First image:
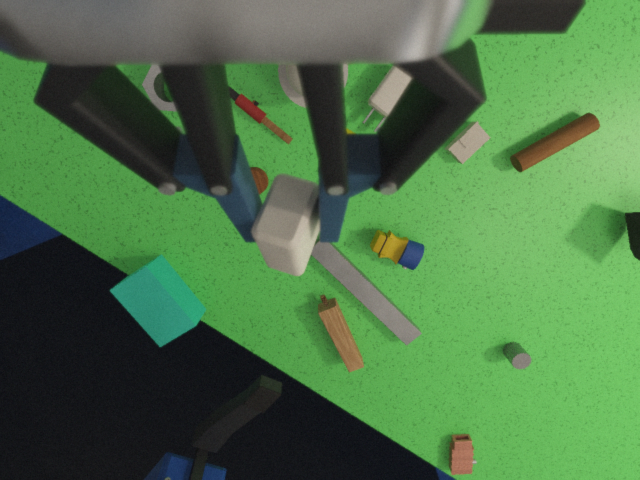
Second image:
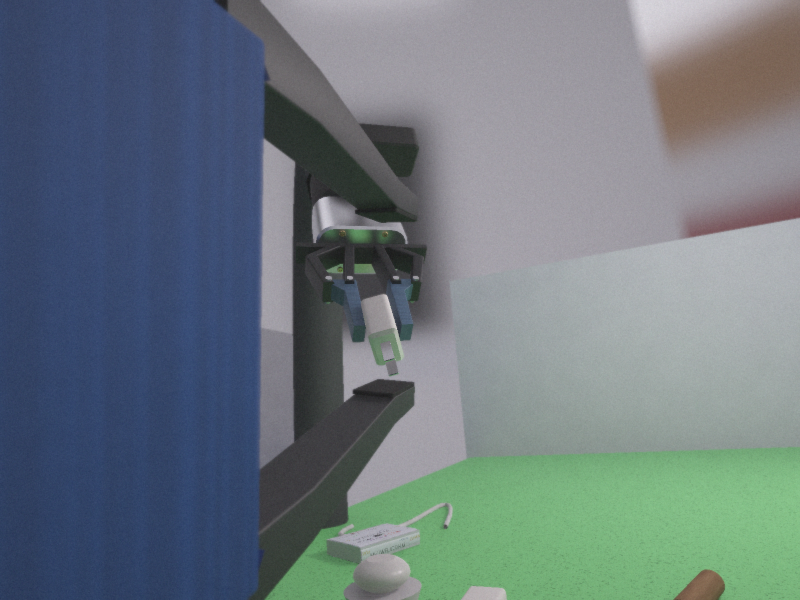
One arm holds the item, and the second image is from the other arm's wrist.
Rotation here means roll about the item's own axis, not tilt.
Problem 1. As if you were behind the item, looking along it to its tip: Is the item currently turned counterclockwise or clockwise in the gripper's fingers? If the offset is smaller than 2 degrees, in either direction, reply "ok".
clockwise
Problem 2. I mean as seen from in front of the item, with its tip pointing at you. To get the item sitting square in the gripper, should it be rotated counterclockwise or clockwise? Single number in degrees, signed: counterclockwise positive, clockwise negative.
-18.4
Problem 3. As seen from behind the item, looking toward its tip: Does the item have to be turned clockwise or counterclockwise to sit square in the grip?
counterclockwise
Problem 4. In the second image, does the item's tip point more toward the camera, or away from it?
toward
